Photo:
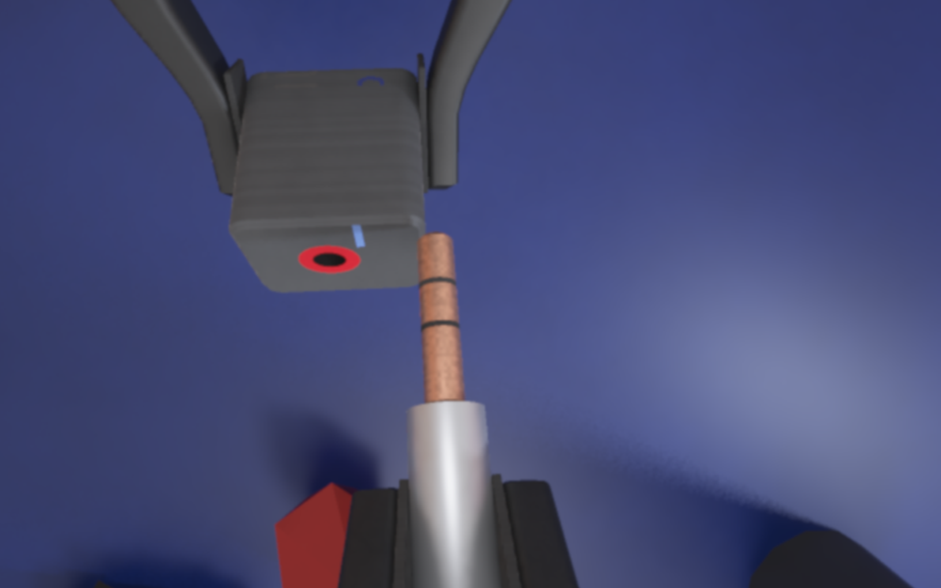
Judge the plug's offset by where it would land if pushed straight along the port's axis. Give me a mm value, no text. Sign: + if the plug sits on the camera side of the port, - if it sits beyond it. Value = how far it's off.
17

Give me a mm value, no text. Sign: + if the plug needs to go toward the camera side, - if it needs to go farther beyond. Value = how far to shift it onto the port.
-17

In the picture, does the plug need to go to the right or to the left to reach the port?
It needs to go to the left.

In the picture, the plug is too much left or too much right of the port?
Too much right

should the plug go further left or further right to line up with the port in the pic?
further left
